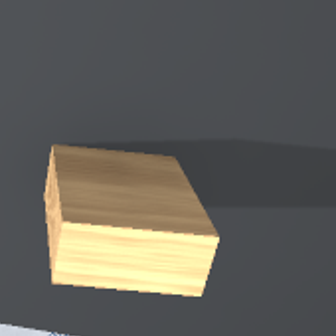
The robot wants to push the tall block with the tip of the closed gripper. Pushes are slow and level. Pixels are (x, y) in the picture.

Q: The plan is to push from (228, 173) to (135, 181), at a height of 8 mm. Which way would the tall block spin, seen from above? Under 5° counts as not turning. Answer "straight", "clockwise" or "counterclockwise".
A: straight
